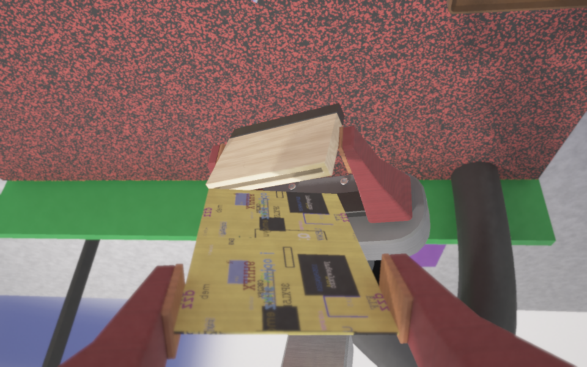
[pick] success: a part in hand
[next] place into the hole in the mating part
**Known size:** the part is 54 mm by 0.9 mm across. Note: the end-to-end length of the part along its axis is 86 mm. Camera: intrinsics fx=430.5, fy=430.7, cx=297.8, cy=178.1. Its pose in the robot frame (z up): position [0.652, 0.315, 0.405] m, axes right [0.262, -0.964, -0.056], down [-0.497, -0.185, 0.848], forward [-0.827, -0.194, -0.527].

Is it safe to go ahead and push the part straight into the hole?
No. Tilt the part's tail end 9 degrees left and 27 degrees away from the camera, pivoting on its leading end. Turn it 28 degrees counterclockwise, as seen from its tail end. Shift the part 5.2 mm left and 6.2 mm away from the camera. Then slide it straight in.
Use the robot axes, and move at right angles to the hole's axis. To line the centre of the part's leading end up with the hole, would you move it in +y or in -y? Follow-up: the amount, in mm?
+y, 5.2 mm
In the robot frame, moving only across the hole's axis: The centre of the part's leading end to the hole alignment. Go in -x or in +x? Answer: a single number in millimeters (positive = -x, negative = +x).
6.2
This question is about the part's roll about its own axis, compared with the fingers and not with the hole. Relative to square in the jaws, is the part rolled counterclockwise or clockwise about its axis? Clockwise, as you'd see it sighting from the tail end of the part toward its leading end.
Clockwise
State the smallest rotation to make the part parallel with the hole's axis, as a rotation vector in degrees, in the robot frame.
[-9, -26, 7]
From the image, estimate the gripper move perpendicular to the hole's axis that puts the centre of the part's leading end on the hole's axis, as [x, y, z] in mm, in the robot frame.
[-6.2, 5.2, 0.1]
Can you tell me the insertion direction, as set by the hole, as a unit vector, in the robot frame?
[-0.19, -0.21, -0.96]
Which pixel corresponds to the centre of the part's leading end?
(273, 191)
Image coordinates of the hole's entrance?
(265, 180)
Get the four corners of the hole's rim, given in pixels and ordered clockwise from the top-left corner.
(213, 188), (321, 168), (323, 172), (216, 191)
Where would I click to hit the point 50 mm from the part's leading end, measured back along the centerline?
(281, 254)
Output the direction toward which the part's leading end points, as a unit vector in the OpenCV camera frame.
[-0.10, -0.36, 0.93]
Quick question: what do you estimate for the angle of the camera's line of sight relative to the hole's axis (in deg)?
47 degrees
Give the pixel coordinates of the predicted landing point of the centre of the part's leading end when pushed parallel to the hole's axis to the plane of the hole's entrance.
(279, 175)
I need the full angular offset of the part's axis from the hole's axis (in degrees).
28 degrees
